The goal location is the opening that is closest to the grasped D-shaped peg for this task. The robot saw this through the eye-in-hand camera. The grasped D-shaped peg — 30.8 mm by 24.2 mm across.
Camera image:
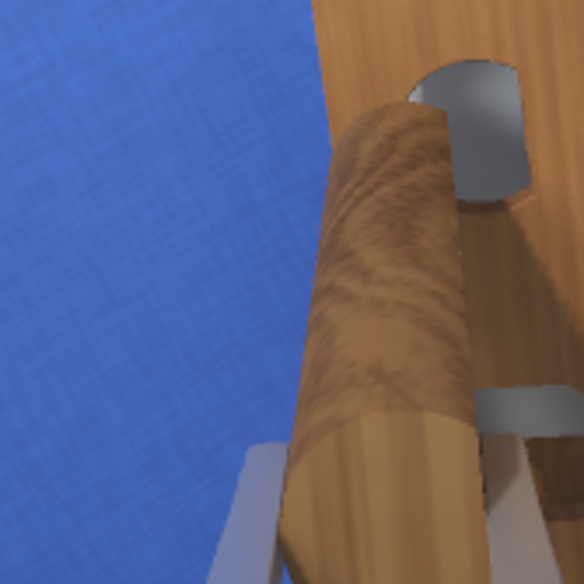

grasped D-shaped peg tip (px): (407, 179)
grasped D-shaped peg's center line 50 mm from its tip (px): (409, 308)
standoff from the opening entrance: 8 mm
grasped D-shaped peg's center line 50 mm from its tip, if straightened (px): (401, 325)
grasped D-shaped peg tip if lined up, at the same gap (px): (480, 156)
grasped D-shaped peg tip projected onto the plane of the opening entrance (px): (408, 160)
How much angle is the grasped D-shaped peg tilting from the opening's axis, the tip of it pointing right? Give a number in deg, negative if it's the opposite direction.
-1
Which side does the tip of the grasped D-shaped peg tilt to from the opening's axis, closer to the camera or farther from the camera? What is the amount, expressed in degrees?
farther, 3°
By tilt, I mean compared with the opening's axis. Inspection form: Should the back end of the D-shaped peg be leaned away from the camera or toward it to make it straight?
The back end should be leaned 3° away from the camera.
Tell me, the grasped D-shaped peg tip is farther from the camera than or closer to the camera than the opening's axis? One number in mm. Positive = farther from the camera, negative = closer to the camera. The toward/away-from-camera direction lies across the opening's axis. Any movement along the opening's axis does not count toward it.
5
